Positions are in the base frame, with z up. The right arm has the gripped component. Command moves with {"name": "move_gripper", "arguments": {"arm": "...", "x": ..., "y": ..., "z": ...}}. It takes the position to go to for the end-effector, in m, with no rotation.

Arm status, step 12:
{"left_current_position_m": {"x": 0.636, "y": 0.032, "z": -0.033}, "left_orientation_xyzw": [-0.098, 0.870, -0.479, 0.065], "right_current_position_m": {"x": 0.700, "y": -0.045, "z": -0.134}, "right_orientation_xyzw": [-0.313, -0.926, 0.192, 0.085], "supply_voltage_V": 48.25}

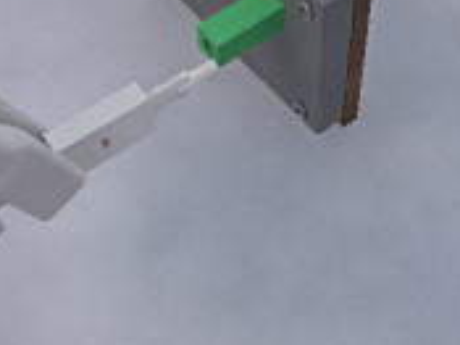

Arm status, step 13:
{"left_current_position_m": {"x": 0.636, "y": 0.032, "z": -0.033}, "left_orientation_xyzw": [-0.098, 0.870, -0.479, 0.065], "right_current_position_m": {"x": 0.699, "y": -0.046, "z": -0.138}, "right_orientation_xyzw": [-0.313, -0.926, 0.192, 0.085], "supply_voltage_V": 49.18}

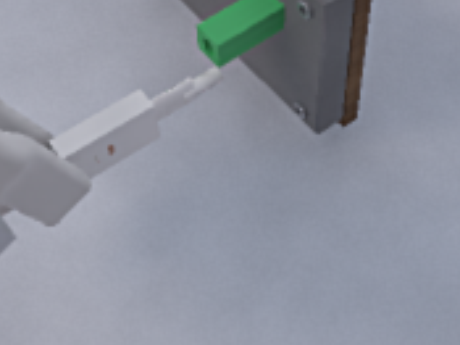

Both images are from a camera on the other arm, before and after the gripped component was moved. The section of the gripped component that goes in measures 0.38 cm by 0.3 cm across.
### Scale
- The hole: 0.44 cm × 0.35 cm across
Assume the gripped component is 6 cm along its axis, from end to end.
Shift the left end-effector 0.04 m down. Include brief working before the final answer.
Now at {"x": 0.636, "y": 0.032, "z": -0.033}
Move by {"x": 0.000, "y": 0.000, "z": -0.040}
x: 0.636 + 0.000 = 0.636
y: 0.032 + 0.000 = 0.032
z: -0.033 - 0.040 = -0.073
=> {"name": "move_gripper", "arguments": {"arm": "left", "x": 0.636, "y": 0.032, "z": -0.073}}
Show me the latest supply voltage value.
49.18 V
